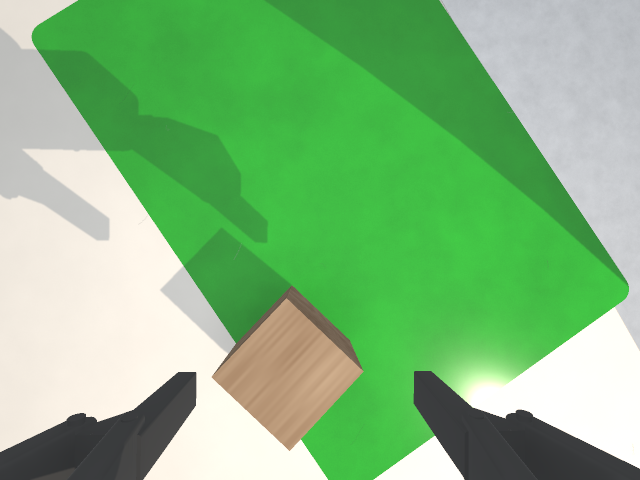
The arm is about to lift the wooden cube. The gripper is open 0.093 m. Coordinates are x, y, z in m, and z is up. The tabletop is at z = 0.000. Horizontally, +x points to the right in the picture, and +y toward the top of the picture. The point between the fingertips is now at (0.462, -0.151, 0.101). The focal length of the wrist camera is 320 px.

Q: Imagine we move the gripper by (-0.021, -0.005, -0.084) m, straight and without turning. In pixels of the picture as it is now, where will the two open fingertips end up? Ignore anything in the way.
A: (208, 341) and (344, 341)

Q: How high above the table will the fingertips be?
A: 0.017 m

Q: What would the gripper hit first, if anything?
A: The wooden cube
